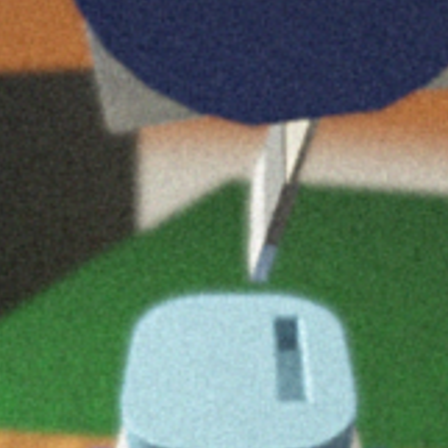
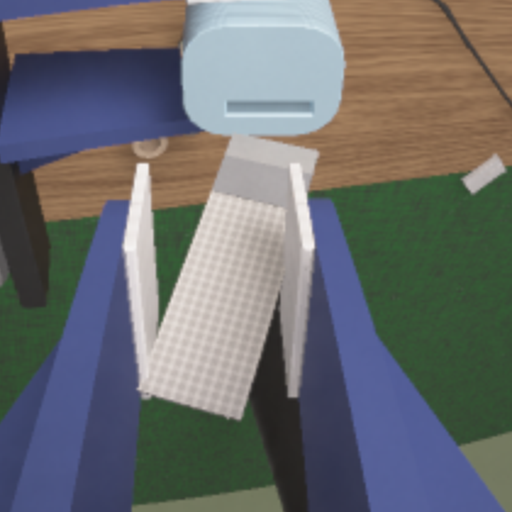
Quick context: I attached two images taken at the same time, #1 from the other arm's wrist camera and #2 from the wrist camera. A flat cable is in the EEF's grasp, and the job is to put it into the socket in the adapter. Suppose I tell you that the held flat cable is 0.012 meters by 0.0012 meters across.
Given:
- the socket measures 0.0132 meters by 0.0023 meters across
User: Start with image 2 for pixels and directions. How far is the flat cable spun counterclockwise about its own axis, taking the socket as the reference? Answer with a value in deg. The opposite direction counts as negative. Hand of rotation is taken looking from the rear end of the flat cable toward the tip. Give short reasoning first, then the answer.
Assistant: Across its tip, its midline runs from [233, 135] to [318, 153]
Matched to the socket, that would run from [233, 135] to [318, 153]
So it's rolled about 0°
Final answer: 0
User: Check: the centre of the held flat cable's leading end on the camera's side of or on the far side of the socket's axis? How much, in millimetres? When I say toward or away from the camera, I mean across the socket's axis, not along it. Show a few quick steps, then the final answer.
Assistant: Image 2: tip at [275, 144], socket at [269, 108]
Image 1: tip at [258, 229], socket at [290, 354]
Let g be the gap along the axis, d the offset away from image 2's camera, and s the offset to the right in image 2
s ≈ 0.3 mm
In image 2 it looks 4.9 mm out along the axis: 0.59 g + 0.81 d = 4.9
In image 1 it looks 10.2 mm out along the axis: 0.83 g + 0.11 d + 0.55 s = 10.2
Solving: g = 12.5 mm, d = -3.1 mm
Final answer: camera's side, 3.1 mm
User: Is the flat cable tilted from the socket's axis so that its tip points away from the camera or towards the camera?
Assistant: towards
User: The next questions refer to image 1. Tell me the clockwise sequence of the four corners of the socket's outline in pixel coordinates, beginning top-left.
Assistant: [275, 316], [299, 316], [308, 399], [280, 399]
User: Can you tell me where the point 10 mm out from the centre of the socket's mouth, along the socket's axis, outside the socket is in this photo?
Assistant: [294, 256]
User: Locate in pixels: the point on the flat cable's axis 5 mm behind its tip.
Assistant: [273, 183]
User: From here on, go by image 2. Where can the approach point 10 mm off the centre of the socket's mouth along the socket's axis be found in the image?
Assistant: [273, 150]
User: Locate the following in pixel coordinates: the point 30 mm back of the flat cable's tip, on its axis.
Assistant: [210, 341]
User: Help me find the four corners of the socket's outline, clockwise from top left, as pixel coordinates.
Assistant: [226, 102], [312, 102], [311, 114], [226, 115]
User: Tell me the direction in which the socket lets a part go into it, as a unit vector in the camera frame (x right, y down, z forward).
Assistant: [0.00, -0.66, 0.76]
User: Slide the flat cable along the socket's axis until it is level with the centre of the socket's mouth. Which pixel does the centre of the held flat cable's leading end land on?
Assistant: [269, 92]
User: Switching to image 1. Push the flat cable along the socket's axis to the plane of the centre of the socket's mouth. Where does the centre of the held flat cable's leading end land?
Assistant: [256, 355]
